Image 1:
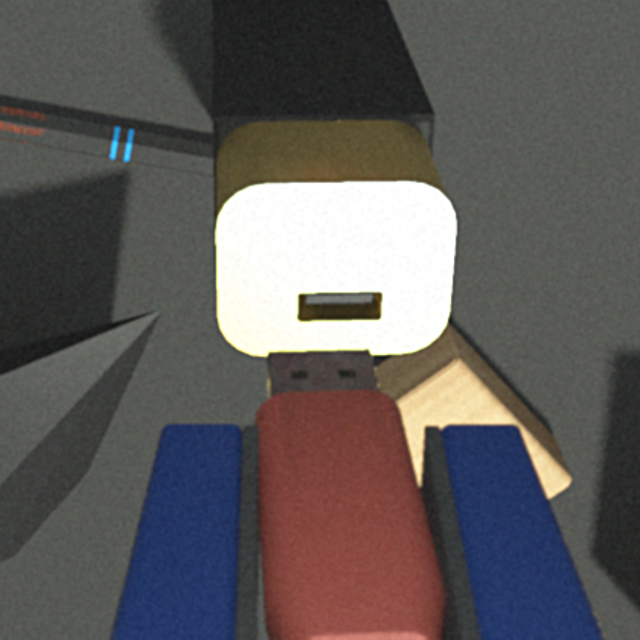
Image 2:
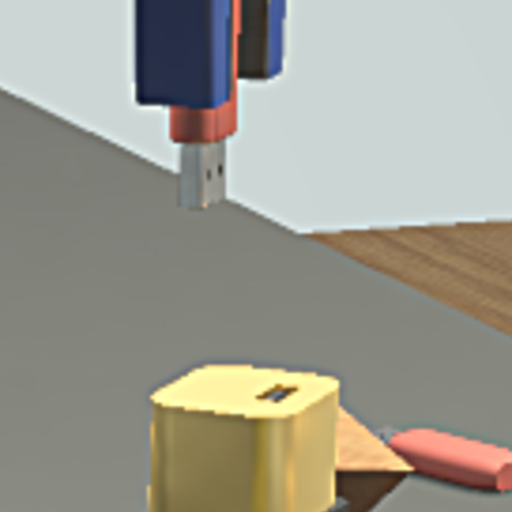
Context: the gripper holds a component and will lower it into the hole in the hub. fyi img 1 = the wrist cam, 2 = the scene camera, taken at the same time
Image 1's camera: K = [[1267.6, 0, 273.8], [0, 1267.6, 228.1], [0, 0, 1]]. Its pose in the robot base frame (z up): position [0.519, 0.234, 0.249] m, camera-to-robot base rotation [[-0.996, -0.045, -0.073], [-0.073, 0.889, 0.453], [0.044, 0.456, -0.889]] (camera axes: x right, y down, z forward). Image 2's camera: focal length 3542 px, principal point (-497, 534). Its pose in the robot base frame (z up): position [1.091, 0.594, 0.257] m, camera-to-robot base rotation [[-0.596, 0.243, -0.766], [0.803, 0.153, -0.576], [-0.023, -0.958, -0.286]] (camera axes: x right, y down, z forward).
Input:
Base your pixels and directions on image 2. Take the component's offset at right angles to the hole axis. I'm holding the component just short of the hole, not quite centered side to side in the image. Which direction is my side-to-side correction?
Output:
Rightward.
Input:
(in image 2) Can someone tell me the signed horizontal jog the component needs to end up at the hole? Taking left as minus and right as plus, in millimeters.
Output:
+14.9 mm
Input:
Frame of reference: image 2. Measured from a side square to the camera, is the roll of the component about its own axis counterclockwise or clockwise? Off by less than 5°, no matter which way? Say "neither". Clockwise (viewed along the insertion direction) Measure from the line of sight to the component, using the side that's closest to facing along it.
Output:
Clockwise
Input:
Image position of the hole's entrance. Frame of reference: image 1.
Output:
(339, 306)
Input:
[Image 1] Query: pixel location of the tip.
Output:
(318, 364)
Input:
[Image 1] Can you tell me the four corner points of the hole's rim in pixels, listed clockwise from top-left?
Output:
(296, 291), (384, 290), (382, 321), (295, 322)
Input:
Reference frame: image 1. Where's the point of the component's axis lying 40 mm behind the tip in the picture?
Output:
(354, 608)
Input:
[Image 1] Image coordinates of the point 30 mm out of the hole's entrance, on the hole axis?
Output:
(361, 429)
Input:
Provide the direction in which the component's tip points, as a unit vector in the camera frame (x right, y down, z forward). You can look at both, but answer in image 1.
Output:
[-0.05, -0.43, 0.90]
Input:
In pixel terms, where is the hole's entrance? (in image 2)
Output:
(277, 393)
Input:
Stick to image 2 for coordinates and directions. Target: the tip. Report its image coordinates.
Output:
(202, 202)
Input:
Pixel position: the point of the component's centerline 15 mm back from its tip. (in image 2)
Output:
(203, 121)
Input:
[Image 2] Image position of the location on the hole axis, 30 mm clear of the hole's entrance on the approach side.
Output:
(284, 234)
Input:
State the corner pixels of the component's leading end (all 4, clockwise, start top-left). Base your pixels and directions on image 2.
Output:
(178, 207), (202, 196), (226, 197), (201, 209)
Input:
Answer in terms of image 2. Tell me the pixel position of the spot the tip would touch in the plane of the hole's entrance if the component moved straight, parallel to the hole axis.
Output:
(195, 392)
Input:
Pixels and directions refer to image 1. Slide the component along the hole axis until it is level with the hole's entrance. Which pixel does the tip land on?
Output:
(299, 224)
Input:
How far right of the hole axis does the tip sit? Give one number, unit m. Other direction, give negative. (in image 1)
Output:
-0.0038
